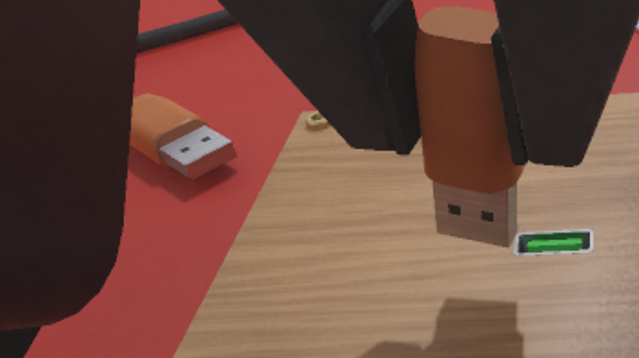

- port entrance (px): (554, 242)
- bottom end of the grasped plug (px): (477, 232)
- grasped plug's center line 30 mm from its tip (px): (469, 61)
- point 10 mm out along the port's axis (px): (547, 196)
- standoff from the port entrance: 10 mm
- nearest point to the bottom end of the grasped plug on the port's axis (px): (547, 196)
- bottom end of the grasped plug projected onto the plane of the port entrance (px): (487, 279)
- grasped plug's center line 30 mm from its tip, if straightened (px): (439, 60)
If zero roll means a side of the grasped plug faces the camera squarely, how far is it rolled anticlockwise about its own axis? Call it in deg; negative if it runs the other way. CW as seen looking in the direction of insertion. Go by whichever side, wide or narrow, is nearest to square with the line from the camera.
-21
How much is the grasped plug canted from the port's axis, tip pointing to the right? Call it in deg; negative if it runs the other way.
-8
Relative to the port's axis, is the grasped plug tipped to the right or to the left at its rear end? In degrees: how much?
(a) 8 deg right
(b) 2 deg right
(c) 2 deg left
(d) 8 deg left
a
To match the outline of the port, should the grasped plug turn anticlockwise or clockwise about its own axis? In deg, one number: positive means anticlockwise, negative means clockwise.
+13
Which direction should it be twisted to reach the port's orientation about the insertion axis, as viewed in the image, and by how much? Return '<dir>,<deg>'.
counterclockwise,13
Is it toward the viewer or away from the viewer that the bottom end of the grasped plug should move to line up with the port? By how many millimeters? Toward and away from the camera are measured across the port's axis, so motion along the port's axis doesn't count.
away, 6 mm
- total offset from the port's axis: 14 mm
